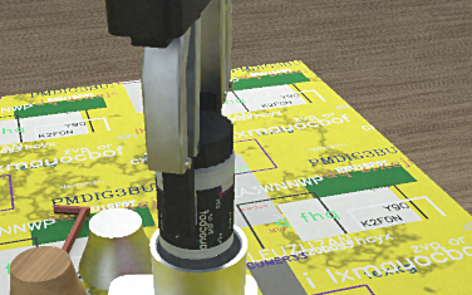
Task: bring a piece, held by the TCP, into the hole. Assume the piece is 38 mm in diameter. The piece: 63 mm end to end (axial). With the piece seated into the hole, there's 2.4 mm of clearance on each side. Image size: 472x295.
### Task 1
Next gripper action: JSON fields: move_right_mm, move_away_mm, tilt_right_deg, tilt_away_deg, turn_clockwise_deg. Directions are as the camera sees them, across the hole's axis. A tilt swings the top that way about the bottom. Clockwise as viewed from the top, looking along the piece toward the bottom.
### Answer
{"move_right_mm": 1.1, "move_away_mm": -0.6, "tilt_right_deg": 0, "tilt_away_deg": 0, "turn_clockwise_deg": 0}
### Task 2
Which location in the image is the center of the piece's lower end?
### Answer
[196, 239]
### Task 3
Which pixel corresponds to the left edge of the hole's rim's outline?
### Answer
[156, 243]
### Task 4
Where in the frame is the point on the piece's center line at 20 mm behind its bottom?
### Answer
[195, 206]
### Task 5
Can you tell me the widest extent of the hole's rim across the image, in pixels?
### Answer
83
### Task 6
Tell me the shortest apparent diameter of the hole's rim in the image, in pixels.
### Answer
48
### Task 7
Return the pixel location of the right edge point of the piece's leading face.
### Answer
[229, 239]
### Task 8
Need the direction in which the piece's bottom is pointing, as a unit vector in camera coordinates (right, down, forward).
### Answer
[0.02, 0.79, 0.61]
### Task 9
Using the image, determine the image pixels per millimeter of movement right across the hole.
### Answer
2.0
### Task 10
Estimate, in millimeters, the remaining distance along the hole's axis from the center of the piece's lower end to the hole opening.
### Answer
1.4 mm
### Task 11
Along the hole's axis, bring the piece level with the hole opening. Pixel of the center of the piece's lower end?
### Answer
[196, 242]
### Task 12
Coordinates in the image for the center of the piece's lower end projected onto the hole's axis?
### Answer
[198, 240]
